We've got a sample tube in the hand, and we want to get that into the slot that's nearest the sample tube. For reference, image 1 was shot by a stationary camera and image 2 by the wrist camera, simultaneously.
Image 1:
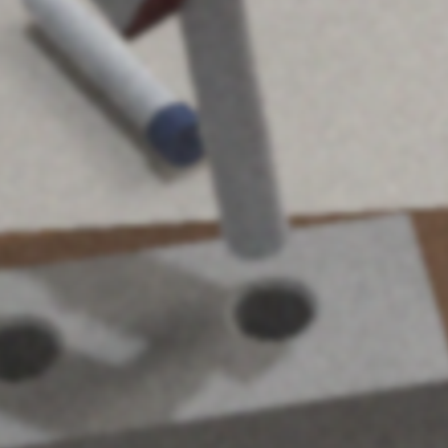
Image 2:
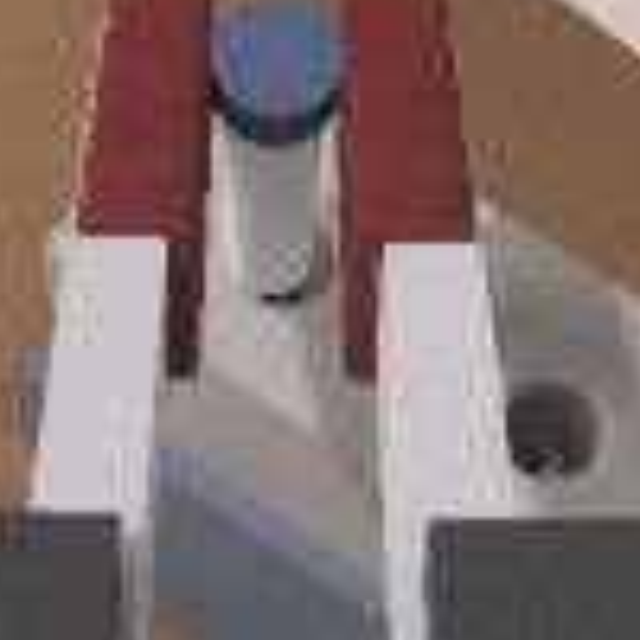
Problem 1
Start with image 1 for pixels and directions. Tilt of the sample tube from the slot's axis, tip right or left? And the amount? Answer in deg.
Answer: Right, 5°
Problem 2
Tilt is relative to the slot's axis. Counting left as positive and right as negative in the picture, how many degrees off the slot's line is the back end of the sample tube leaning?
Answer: 5°
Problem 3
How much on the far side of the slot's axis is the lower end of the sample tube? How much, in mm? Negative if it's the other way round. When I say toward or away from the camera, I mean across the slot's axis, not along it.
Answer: 4.4
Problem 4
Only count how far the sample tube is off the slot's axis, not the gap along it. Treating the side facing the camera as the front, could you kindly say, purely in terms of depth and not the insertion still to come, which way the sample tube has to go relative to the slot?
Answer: Toward the front
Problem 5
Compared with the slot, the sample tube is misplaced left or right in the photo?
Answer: Left
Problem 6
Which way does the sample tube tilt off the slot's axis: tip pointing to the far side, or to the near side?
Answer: Near side
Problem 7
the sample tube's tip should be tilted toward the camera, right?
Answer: no
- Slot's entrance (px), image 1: (272, 309)
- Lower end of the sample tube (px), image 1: (257, 242)
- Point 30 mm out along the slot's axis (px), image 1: (258, 139)
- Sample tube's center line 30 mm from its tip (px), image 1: (220, 54)
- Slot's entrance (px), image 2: (286, 255)
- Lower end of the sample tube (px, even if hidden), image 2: (268, 257)
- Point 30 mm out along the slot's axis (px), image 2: (294, 125)
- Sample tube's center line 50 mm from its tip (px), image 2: (276, 85)
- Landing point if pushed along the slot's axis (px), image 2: (267, 289)
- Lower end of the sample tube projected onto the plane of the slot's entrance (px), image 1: (261, 287)
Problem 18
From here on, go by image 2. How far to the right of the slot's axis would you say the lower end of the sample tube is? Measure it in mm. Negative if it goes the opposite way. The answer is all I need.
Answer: -1.9
